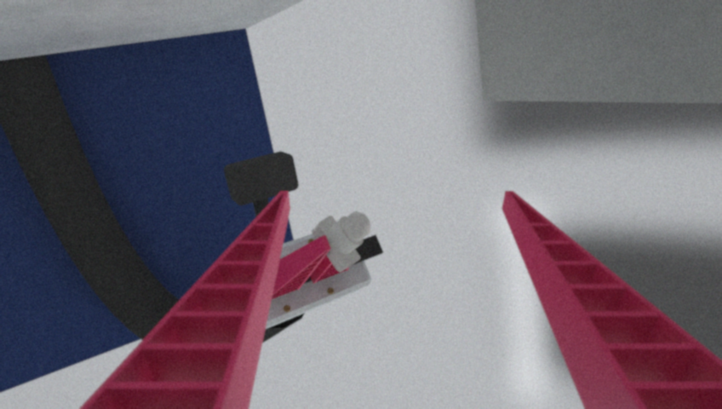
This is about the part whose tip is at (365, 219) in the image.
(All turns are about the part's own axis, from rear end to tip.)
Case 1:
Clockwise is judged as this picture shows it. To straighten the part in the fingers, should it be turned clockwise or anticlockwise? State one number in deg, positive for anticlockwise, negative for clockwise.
-13
